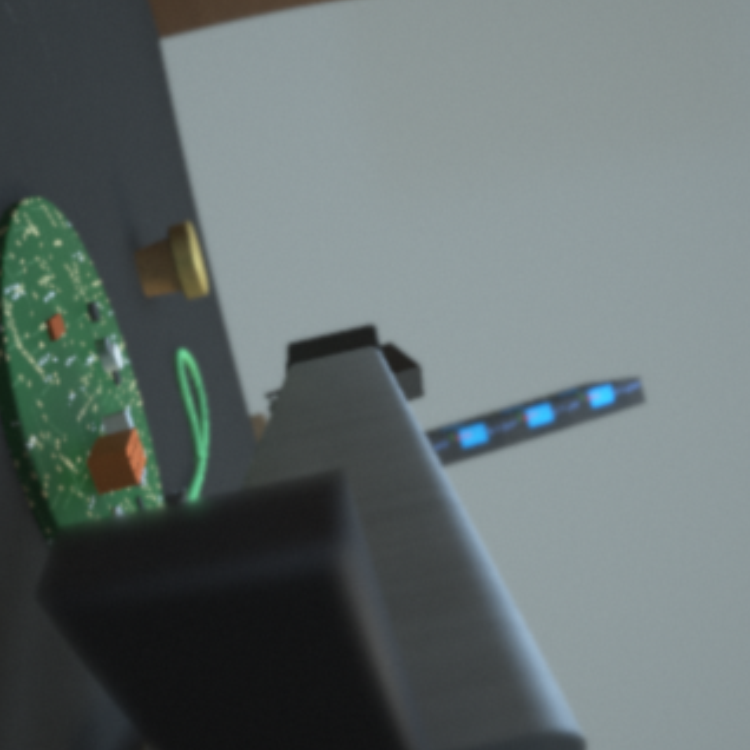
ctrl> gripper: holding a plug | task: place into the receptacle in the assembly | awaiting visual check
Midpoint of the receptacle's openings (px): x=136, y=454
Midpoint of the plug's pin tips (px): x=274, y=413
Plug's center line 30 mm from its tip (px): x=396, y=371
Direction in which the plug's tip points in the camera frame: [-0.90, 0.31, -0.31]

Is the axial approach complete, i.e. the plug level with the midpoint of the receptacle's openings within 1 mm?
No
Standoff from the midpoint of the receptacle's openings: 33.1 mm
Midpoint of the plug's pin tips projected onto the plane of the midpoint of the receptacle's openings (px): x=131, y=452
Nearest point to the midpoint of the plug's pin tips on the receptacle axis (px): x=275, y=416

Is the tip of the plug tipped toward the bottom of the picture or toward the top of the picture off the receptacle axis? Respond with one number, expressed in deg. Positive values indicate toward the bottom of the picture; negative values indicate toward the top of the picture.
3

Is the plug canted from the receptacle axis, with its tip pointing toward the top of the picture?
No

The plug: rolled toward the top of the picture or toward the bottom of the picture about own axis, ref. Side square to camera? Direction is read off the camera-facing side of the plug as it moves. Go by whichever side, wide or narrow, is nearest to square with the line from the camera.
Down

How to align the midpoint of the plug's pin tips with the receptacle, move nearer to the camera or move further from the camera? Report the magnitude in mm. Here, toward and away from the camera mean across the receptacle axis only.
Hard to tell from this view: somewhere between 2.0 mm nearer and 9.0 mm further. I'd look again from closer, or from another side.

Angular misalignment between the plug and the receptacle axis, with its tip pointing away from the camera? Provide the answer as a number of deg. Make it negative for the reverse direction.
-11

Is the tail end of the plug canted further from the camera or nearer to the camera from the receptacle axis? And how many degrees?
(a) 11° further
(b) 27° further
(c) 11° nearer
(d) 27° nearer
a
